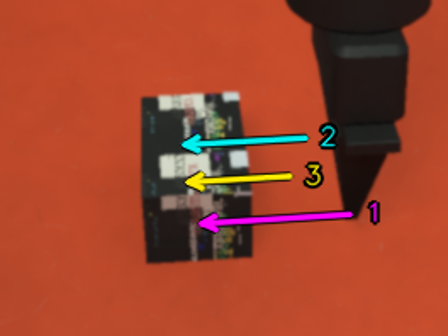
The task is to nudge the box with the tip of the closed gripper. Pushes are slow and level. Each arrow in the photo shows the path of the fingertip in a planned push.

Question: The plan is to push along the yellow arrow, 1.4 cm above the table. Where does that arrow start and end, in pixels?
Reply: From [289, 176] to [188, 182]

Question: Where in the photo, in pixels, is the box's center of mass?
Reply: [194, 173]

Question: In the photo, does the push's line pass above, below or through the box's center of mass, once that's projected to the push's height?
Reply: Through it

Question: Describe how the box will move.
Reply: It slides along with almost no turn.
